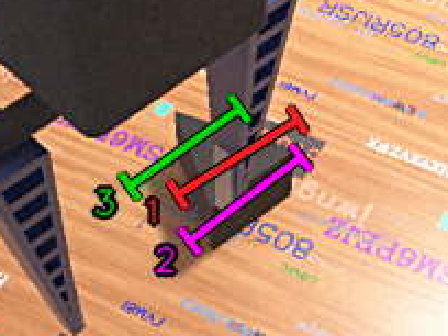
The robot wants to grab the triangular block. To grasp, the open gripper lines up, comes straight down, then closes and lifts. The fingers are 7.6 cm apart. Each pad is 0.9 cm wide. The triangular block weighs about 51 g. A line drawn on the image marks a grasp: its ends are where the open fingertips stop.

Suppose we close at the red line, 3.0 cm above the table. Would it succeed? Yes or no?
Yes
